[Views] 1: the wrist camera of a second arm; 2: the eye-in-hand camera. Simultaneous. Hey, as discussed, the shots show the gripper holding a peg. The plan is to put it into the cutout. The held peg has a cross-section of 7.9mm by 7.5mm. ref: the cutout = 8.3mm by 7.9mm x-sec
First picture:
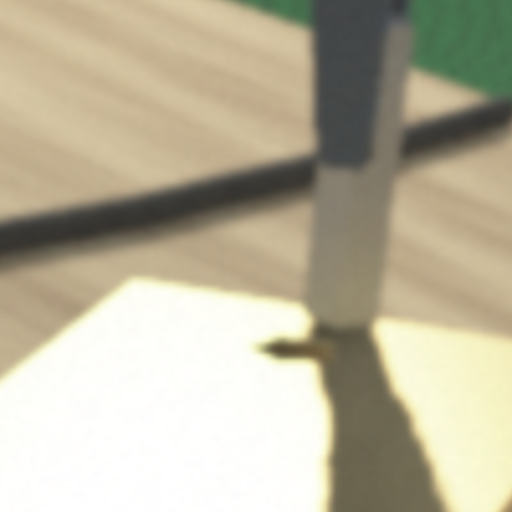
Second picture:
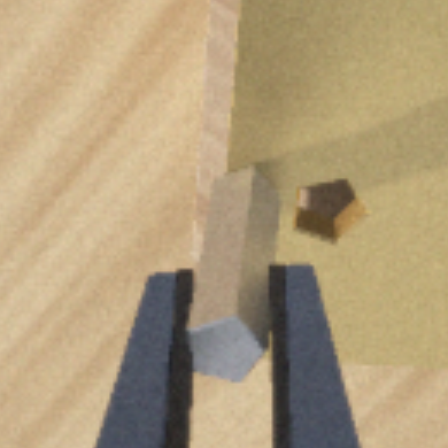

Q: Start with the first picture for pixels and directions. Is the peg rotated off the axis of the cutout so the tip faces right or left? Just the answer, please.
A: Left

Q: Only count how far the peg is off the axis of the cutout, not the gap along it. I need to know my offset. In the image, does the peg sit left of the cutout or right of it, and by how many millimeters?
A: Right of it, 4.5 mm

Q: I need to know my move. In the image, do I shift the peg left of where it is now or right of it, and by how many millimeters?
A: Left of it, 4.5 mm

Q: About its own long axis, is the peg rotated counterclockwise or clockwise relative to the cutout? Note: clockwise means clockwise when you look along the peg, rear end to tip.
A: Counterclockwise

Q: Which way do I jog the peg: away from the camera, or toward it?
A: toward

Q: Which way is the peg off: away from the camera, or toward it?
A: away
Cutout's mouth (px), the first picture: (294, 349)
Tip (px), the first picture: (341, 318)
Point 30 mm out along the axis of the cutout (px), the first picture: (310, 54)
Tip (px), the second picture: (244, 196)
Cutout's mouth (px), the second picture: (328, 211)
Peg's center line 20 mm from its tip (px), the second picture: (232, 290)
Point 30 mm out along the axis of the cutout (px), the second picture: (342, 373)
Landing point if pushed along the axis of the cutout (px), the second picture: (244, 194)
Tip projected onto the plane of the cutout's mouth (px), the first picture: (341, 322)

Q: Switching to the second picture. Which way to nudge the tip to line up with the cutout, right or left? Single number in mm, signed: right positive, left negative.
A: 9.5

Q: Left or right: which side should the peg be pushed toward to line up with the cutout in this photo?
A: right
